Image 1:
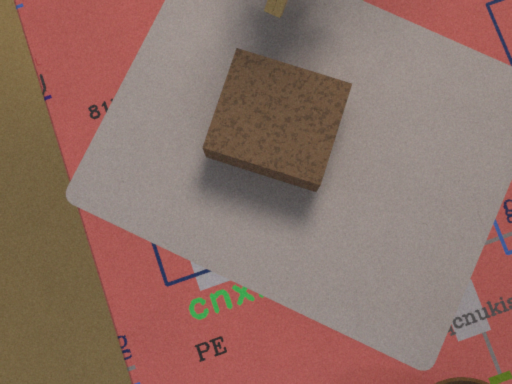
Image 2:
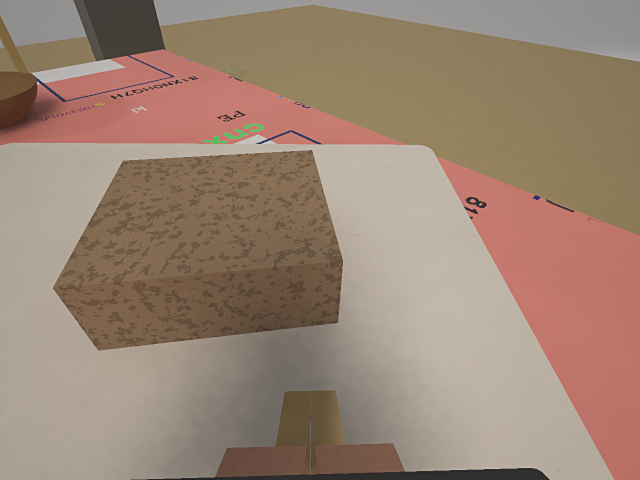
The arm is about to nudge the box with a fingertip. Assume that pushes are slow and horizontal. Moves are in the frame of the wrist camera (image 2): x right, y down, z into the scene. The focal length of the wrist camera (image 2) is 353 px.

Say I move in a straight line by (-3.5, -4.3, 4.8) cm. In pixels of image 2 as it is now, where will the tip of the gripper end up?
(236, 265)

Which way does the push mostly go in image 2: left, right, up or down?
up

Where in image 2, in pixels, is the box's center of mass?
(221, 235)

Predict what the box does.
It slides along with almost no turn.
